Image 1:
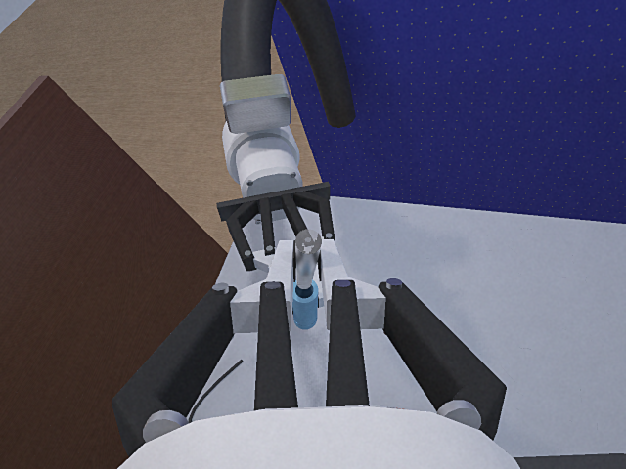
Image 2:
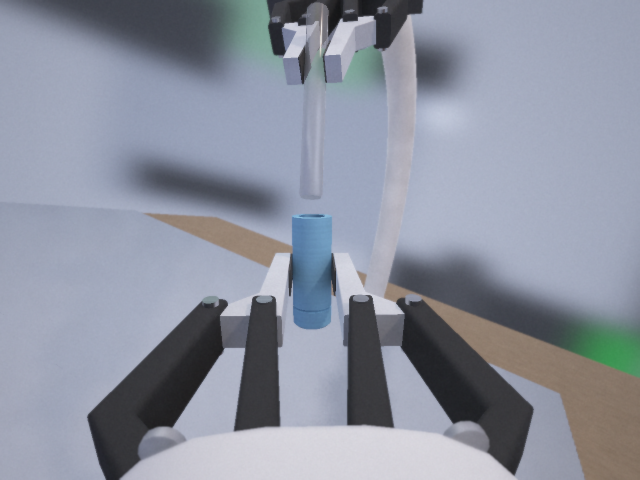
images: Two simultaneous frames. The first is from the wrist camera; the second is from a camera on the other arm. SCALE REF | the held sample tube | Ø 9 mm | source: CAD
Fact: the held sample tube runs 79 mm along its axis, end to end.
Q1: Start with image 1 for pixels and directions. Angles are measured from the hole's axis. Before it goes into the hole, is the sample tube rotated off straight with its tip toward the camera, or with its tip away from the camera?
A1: It's rotated with its tip away from the camera.
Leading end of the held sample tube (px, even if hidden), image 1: (304, 281)
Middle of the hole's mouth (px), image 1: (304, 289)
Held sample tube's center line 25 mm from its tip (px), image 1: (305, 272)
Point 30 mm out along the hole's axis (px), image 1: (303, 263)
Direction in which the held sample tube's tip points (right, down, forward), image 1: [-0.04, 0.30, 0.95]
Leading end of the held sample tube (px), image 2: (310, 197)
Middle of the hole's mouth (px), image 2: (311, 216)
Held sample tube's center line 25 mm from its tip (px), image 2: (313, 136)
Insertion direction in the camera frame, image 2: [0.00, 0.98, 0.19]
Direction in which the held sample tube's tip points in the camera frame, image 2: [-0.03, 0.99, -0.11]
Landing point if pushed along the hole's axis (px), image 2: (310, 216)
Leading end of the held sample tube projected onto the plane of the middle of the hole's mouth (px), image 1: (304, 287)
